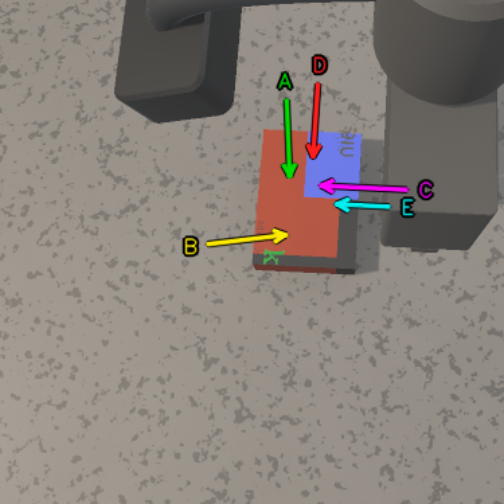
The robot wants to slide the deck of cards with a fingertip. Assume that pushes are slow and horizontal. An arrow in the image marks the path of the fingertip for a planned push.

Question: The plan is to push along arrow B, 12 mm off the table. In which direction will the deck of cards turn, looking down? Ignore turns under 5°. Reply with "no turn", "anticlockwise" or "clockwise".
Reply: anticlockwise

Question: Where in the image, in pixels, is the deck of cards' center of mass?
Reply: (309, 201)

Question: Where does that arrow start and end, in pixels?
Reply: From (208, 244) to (285, 234)
